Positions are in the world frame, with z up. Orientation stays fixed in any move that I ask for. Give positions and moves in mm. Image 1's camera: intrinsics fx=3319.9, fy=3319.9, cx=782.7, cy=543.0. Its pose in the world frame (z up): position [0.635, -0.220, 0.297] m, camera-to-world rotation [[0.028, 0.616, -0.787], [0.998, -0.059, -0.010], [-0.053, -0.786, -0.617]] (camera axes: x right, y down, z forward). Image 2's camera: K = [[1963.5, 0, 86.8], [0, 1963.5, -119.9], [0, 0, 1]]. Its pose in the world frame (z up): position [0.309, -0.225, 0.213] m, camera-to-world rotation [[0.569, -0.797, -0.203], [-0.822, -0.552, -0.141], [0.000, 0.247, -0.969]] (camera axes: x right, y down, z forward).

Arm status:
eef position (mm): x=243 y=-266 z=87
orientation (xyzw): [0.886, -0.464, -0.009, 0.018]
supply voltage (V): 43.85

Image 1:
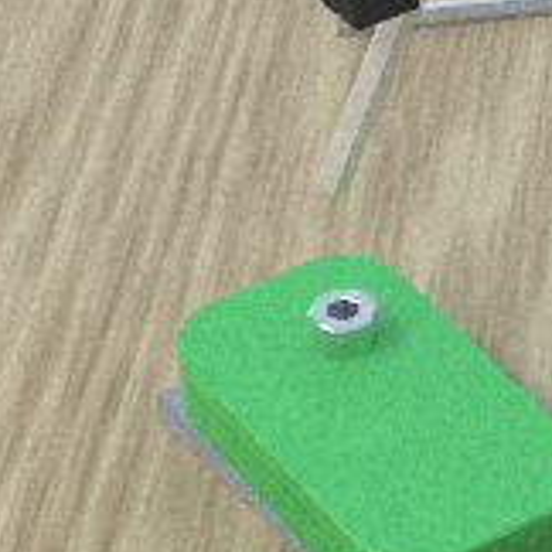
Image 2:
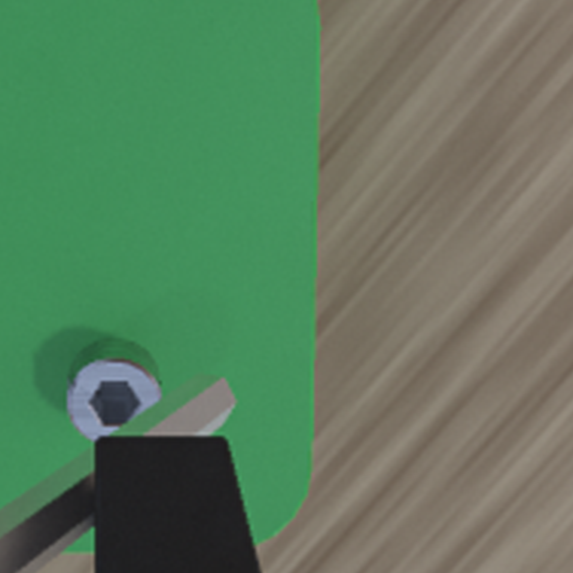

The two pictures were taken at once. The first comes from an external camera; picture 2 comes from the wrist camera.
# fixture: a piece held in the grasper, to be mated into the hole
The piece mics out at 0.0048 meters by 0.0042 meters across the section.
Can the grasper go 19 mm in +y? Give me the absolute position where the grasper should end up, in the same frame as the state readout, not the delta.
x=243 y=-247 z=87
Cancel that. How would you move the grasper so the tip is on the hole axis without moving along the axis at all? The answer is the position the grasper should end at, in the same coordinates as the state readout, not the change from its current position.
x=225 y=-269 z=89
